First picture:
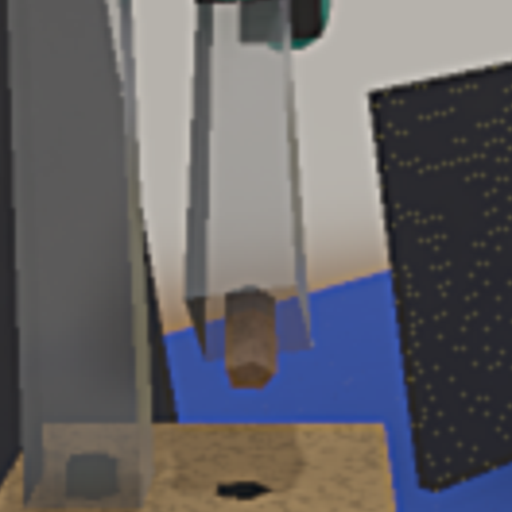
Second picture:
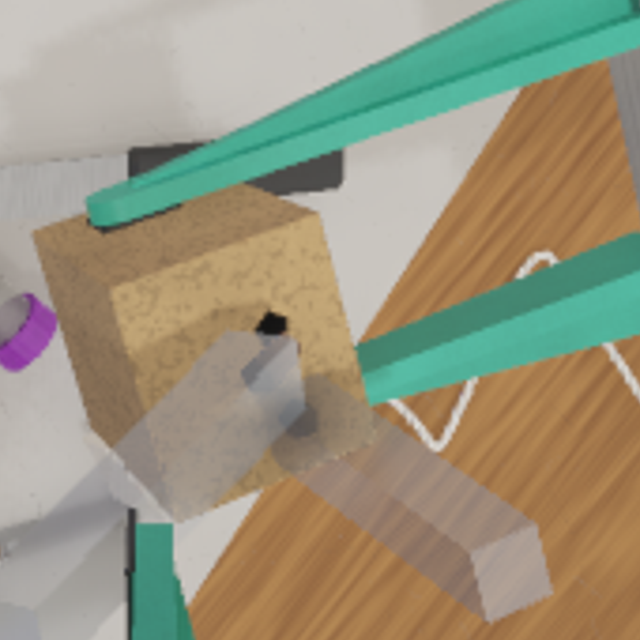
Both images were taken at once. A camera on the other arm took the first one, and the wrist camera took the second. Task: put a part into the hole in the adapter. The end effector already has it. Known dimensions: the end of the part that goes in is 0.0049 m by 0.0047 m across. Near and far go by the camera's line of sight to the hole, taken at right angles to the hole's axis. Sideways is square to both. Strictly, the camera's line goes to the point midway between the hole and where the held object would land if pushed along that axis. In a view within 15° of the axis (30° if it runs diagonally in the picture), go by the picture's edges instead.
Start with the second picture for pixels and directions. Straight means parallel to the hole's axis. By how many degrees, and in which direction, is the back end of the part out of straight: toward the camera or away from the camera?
38°, toward the camera

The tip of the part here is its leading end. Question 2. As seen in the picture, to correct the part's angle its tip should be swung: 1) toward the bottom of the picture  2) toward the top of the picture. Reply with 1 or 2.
1

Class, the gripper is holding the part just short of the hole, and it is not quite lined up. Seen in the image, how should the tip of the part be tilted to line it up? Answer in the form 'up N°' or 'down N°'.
down 39°

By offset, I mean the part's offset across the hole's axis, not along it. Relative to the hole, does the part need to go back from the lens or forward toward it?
Back from the lens, 2 mm.

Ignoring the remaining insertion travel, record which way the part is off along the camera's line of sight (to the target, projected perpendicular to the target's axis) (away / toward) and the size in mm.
Toward, 2 mm

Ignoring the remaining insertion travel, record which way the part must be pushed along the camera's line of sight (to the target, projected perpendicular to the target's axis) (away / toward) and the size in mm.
Away, 2 mm

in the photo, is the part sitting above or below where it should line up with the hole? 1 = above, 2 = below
2
